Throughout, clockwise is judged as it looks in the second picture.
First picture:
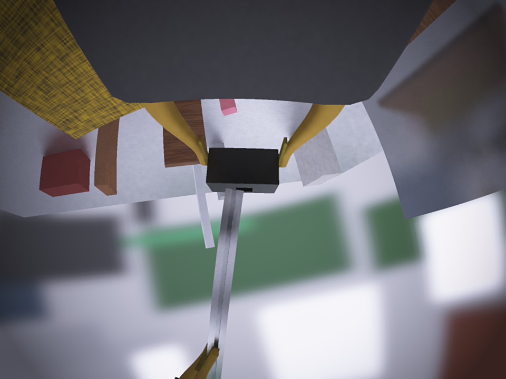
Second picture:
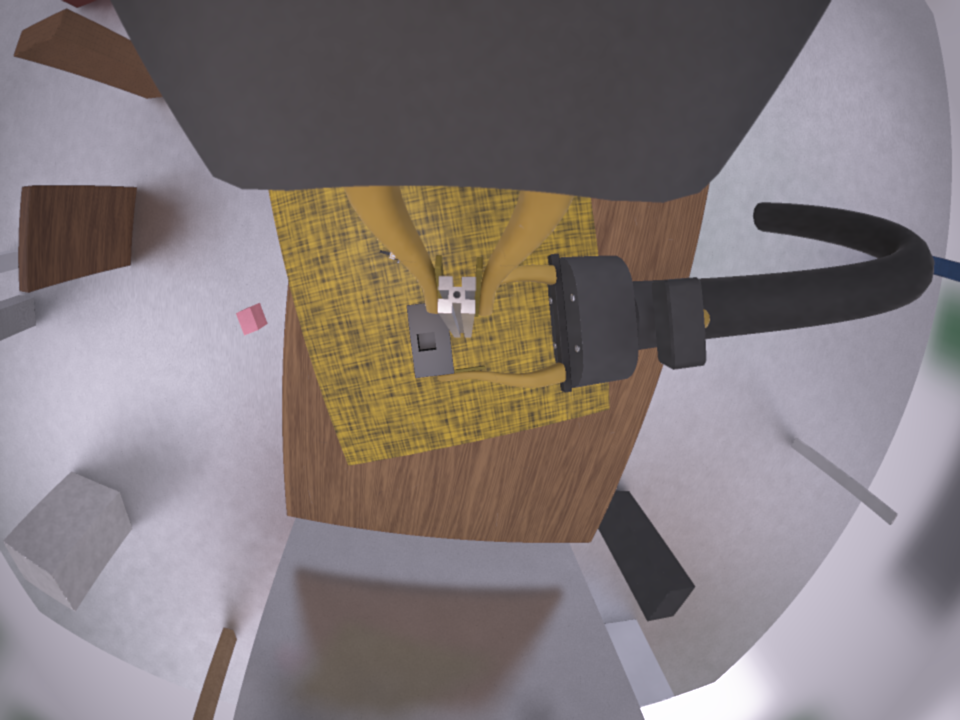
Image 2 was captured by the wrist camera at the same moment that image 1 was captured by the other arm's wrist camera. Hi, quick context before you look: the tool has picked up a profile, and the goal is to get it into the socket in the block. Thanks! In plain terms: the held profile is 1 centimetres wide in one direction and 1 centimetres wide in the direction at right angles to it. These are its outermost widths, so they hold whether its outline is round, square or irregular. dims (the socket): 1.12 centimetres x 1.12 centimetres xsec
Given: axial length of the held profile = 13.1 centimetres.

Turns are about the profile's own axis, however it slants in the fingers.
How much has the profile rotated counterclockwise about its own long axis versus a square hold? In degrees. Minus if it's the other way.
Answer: 1
